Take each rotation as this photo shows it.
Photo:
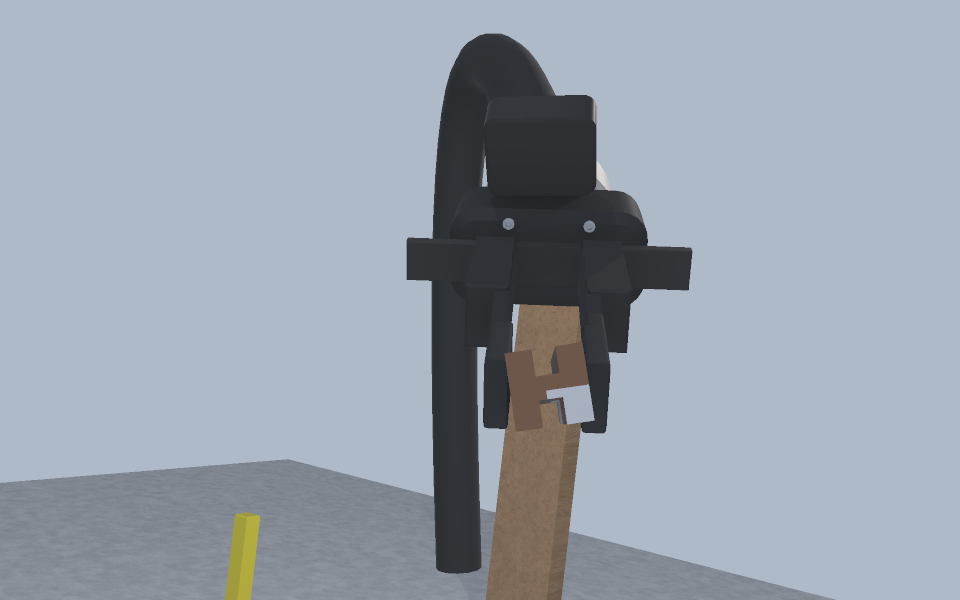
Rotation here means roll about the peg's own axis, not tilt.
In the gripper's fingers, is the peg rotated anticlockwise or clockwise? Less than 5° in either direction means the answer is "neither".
anticlockwise
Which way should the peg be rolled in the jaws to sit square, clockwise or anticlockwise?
clockwise
